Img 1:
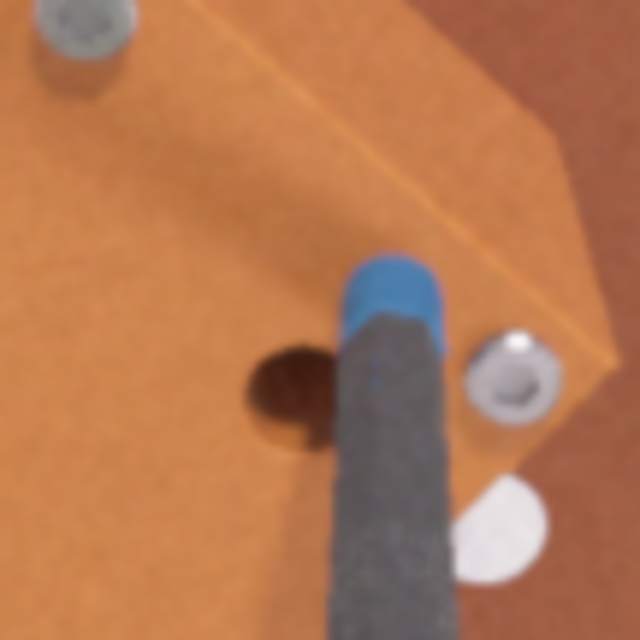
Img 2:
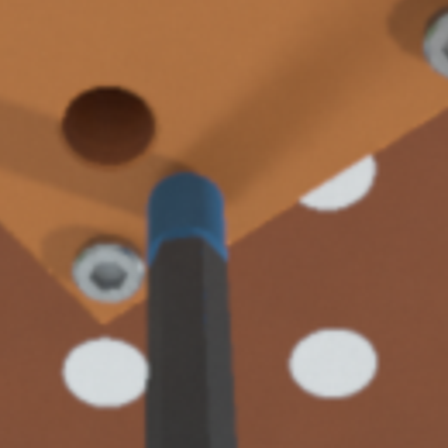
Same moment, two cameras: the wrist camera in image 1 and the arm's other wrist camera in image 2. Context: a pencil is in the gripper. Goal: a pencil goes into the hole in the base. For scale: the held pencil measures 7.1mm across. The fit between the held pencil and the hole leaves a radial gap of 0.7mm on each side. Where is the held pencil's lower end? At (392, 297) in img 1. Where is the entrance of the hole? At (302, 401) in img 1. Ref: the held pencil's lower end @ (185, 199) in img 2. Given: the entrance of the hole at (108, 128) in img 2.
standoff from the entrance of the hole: 0.2 mm
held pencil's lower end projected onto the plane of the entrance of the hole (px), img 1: (392, 295)
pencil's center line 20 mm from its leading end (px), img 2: (188, 325)
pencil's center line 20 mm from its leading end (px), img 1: (392, 409)
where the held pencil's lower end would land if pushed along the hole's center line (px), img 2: (185, 198)
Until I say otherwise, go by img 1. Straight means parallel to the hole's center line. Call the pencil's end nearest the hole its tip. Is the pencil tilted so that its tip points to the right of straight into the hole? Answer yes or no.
yes
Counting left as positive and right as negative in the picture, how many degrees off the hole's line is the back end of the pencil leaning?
1.6°
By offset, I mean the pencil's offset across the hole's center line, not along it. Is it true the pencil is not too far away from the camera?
Yes
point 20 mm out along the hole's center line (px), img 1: (301, 531)
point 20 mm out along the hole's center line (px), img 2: (96, 254)
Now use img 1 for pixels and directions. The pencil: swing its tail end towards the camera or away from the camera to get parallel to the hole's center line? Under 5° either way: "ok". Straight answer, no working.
ok
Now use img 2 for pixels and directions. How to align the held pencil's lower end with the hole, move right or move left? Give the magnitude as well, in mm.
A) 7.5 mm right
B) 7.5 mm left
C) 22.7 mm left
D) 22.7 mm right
B
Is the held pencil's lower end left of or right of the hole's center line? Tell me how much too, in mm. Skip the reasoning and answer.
7.5 mm right
